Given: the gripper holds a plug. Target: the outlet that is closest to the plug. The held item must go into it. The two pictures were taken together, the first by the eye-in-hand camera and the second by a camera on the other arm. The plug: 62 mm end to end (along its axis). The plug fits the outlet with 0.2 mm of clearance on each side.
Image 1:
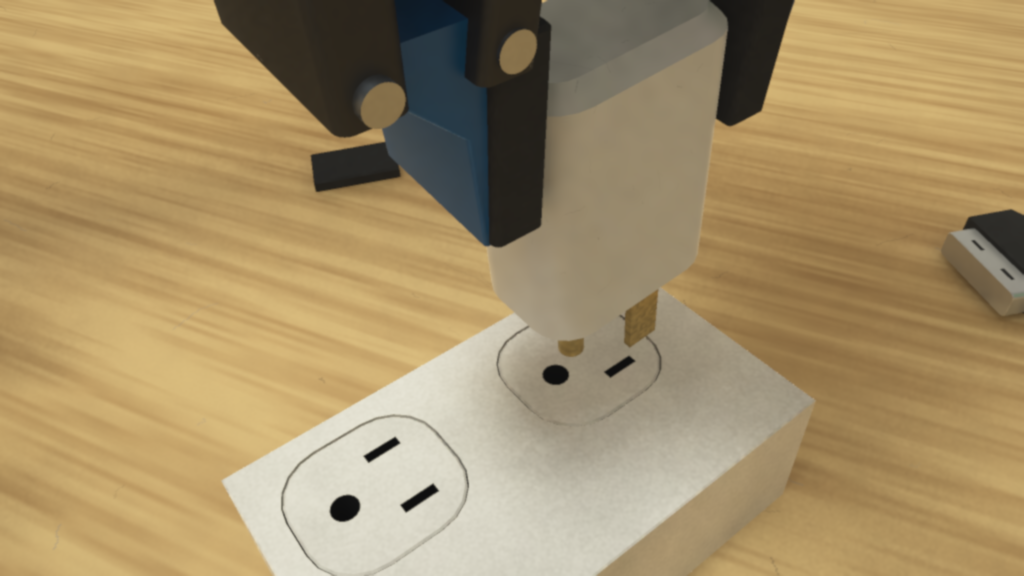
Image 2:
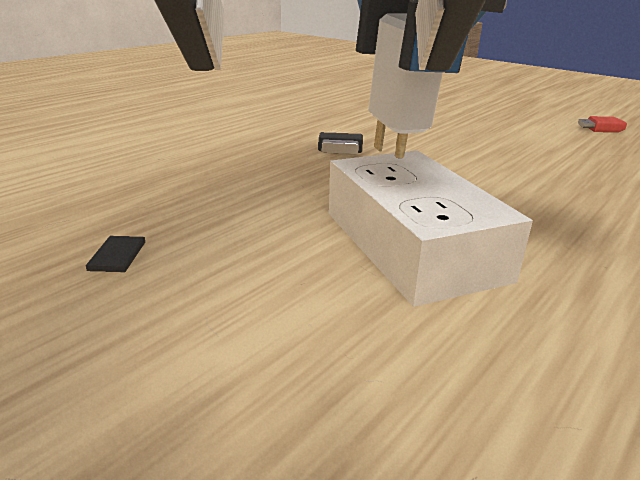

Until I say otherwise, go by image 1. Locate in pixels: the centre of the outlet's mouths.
(578, 360)
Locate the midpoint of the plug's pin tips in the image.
(595, 331)
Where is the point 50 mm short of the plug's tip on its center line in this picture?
(594, 101)
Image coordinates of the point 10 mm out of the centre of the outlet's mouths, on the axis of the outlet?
(579, 325)
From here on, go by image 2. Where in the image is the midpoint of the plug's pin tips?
(393, 152)
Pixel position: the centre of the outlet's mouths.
(385, 174)
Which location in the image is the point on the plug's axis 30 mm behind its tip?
(403, 92)
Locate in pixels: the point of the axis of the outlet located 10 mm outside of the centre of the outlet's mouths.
(387, 155)
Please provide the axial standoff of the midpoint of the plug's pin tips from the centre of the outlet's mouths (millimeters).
10.9 mm
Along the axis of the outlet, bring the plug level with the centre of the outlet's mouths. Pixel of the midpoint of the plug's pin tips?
(391, 172)
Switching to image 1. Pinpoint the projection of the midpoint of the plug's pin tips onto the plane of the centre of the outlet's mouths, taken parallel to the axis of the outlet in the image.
(593, 370)
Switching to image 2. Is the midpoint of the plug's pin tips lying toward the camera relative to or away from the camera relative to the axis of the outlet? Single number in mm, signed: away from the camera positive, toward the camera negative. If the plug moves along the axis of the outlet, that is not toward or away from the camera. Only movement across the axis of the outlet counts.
+2.4
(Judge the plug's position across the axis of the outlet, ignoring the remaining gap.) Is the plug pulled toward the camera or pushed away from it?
pushed
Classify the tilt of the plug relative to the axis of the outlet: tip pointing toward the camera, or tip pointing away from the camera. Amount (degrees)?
Away, 3°
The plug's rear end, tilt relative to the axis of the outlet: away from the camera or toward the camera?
Toward
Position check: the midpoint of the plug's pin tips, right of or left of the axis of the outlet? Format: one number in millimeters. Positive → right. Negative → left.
+3.1
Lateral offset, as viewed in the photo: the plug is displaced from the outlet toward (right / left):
Right
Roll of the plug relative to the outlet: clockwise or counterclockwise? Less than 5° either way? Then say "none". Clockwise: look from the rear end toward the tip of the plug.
none
